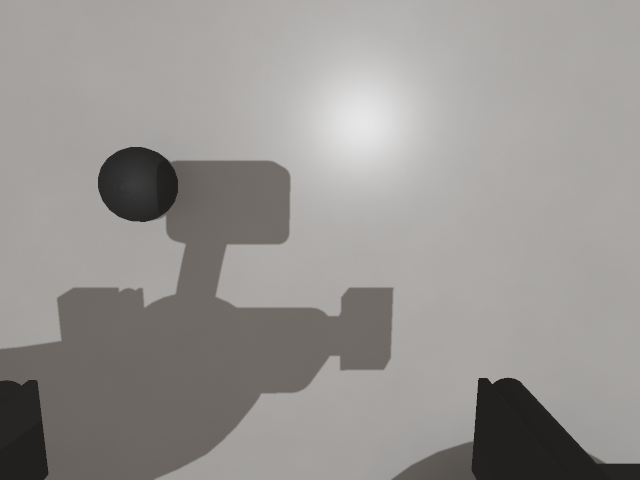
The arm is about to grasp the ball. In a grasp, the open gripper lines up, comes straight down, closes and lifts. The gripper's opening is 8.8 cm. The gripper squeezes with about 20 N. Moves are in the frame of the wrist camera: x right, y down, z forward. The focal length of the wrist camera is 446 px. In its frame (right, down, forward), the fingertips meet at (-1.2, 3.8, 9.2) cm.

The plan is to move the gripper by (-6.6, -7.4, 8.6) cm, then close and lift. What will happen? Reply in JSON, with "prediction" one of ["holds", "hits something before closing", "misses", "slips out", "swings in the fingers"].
{"prediction": "slips out"}

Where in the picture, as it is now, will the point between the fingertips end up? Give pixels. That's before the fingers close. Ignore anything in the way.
(122, 150)

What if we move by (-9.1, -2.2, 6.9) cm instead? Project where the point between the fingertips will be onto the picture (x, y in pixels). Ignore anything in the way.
(34, 283)
